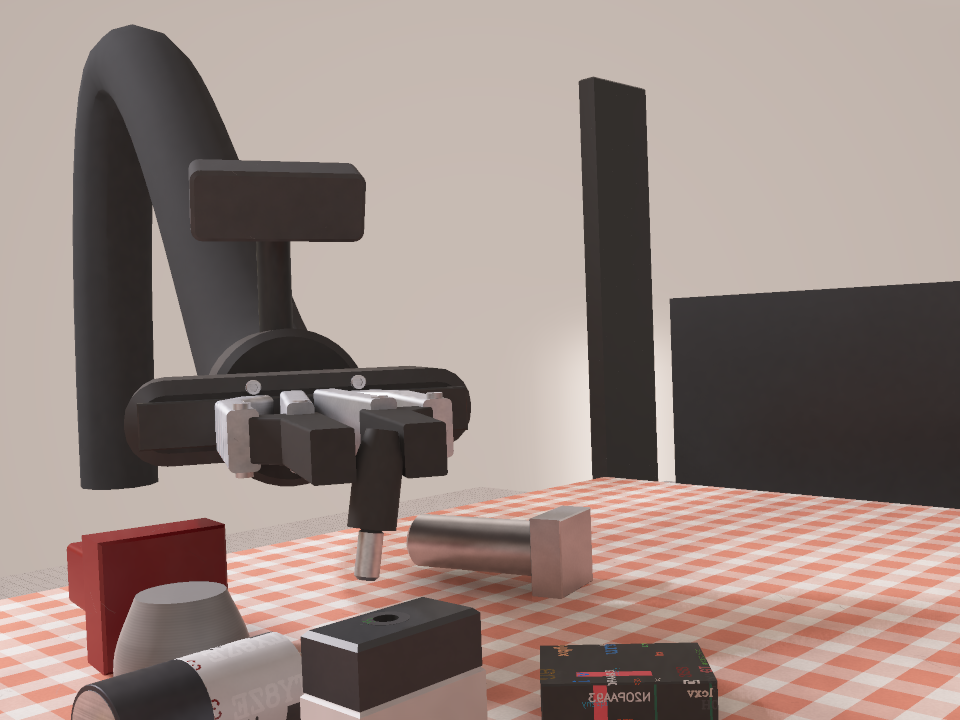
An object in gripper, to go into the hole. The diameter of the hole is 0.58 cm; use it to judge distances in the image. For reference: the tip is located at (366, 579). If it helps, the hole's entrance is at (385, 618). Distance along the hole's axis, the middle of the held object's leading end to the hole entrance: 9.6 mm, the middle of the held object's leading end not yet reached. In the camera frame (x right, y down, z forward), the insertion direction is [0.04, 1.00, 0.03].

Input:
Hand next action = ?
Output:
Tilt the object's upper end 8° to the left and 7° toward the viewer, pivoting on its tip. Move the object 3.9 mm to the right and 3.4 mm away from the viewer. Then push it straight in.
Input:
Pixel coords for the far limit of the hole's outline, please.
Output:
(385, 614)
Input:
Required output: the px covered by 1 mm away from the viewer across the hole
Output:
1.2
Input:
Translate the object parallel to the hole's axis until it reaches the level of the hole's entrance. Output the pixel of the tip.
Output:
(368, 623)
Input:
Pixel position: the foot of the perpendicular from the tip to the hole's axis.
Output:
(384, 575)
